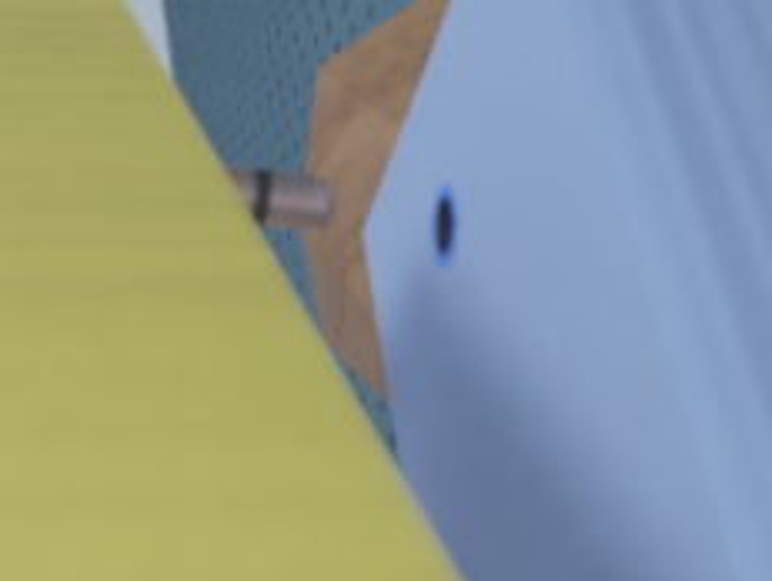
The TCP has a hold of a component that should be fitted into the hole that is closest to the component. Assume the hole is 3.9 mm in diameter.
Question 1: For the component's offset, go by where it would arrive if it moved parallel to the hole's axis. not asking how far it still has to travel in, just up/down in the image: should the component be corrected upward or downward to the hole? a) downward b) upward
a
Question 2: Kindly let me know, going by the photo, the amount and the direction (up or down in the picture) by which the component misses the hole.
Up, 1.0 mm
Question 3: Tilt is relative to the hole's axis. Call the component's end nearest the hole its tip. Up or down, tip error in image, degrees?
Down 4°
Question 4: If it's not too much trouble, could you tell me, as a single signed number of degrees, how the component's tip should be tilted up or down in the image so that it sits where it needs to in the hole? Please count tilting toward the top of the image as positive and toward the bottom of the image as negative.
+4°
